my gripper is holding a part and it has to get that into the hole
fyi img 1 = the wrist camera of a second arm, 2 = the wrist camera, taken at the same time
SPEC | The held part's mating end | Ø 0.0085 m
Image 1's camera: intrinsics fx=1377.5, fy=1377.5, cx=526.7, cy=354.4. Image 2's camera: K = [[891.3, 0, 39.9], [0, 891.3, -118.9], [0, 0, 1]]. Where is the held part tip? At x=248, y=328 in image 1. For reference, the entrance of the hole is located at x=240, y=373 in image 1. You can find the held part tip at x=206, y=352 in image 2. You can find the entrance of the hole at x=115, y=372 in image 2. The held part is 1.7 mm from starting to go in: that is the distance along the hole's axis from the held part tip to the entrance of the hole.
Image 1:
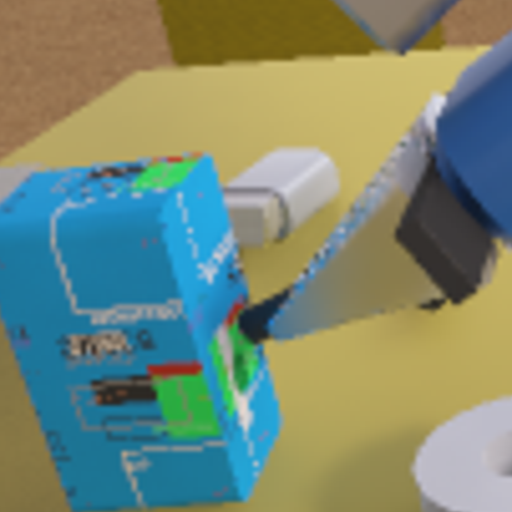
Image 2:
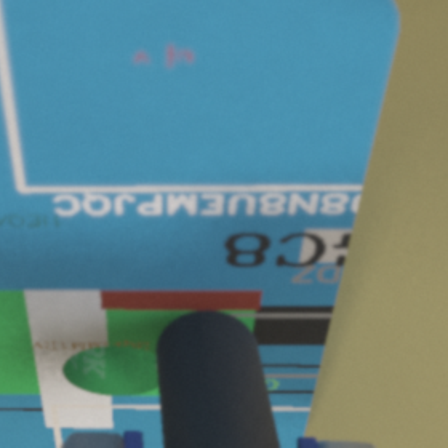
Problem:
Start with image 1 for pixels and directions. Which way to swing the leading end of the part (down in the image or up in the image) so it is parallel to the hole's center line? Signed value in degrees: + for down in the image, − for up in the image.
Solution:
-19
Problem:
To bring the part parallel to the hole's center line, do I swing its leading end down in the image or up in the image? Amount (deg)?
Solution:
19° up
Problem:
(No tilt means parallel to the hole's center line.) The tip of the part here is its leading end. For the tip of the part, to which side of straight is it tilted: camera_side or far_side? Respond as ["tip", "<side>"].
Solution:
["tip", "far_side"]
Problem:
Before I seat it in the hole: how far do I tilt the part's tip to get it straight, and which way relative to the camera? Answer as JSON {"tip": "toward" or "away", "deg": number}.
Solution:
{"tip": "toward", "deg": 10}
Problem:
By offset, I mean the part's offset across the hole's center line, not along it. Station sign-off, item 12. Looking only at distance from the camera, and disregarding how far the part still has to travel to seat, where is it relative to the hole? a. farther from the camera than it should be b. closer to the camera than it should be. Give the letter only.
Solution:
a
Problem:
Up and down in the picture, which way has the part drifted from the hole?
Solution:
Up
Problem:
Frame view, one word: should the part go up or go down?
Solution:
down
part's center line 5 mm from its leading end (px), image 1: x=266, y=319
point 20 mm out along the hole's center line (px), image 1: x=325, y=366
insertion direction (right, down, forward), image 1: [-0.99, 0.08, 0.14]
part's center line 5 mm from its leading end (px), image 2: x=214, y=402
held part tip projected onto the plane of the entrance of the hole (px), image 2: x=204, y=332
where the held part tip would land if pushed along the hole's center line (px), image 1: x=241, y=329
